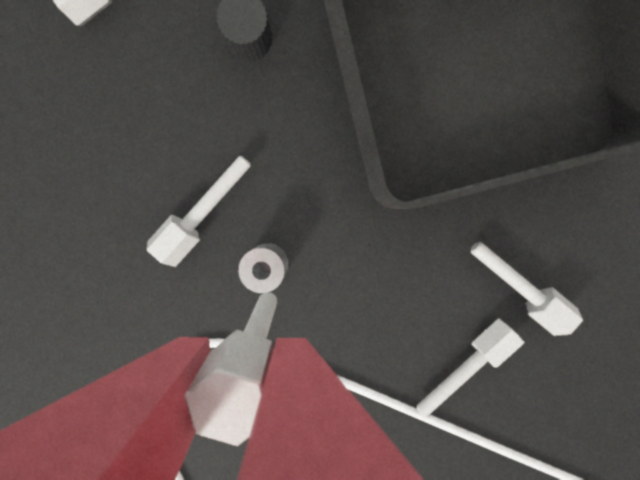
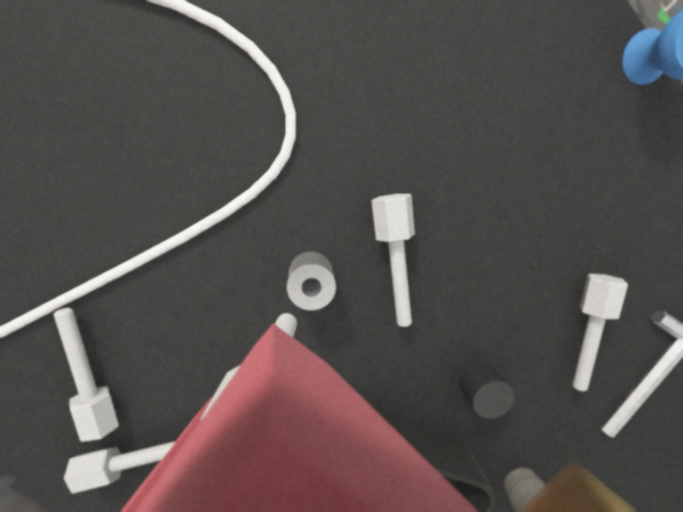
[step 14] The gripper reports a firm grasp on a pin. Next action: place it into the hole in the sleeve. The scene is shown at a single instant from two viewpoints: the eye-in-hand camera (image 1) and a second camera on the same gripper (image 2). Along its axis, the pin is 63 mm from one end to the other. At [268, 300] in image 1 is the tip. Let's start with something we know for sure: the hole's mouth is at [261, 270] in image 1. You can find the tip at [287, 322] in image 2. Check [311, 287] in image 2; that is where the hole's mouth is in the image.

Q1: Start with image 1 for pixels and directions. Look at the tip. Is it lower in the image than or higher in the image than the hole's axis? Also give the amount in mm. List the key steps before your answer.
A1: Tip at [268, 300], hole at [261, 270]
Gap along the axis ≈ 31.2 mm
Pushed straight in, it lands at [277, 283]
Its miss has a component of 12.3 px down in the image
Scale that way ≈ 2.14 px/mm
Offset = 12.3 / 2.14 = 5.7 mm
Final answer: lower, 5.7 mm
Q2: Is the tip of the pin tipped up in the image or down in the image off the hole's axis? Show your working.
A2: Tip at [268, 300]
50 mm back along its center line: [240, 373]
If it were straight, that would be at [239, 354]
The difference has a component of 19.8 px down in the image
At about 4.03 px/mm, that's 19.8 / 4.03 = 4.9 mm
Its back end leans asin(4.9 / 50) = 6° that way, so its tip points up in the image
Final answer: up
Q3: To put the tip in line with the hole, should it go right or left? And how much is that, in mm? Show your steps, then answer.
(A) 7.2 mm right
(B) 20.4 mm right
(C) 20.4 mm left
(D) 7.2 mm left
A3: Tip at [268, 300], hole at [261, 270]
Gap along the axis ≈ 31.2 mm
Pushed straight in, it lands at [277, 283]
Its miss has a component of 15.8 px right
Scale that way ≈ 2.18 px/mm
Offset = 15.8 / 2.18 = 7.2 mm
Final answer: D
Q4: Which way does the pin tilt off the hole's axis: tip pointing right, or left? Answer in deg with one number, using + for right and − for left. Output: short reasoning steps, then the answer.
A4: Tip at [268, 300]
50 mm back along its center line: [240, 373]
If it were straight, that would be at [239, 354]
The difference has a component of 0.8 px right
At about 4.22 px/mm, that's 0.8 / 4.22 = 0.2 mm
Its back end leans asin(0.2 / 50) = 0° that way
Final answer: 0
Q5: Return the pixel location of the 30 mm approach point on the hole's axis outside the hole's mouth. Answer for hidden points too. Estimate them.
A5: [248, 284]
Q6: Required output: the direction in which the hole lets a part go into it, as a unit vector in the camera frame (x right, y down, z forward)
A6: [-0.02, -0.11, 0.99]
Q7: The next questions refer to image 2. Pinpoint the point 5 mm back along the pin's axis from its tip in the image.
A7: [285, 327]
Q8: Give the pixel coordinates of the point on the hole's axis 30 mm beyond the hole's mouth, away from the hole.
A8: [312, 314]
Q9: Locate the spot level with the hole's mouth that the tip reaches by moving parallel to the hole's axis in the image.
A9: [290, 292]
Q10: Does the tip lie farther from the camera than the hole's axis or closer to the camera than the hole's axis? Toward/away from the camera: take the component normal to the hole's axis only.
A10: farther
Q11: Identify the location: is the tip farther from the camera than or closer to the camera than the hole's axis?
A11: farther
